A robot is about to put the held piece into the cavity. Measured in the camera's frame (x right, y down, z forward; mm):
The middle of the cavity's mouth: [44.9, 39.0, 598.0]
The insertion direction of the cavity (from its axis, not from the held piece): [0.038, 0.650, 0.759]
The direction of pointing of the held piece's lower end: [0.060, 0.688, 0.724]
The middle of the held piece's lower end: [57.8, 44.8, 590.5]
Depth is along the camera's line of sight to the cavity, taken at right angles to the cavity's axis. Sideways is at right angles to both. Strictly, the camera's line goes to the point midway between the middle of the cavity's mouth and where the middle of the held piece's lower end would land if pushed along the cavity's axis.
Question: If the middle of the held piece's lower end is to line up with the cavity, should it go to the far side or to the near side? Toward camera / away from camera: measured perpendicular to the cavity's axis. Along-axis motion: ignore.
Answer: Far side
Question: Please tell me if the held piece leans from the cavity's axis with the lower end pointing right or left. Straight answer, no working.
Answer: Right
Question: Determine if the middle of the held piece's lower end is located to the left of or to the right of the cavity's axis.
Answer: Right
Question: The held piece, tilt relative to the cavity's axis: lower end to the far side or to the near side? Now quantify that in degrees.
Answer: Near side, 2.8°
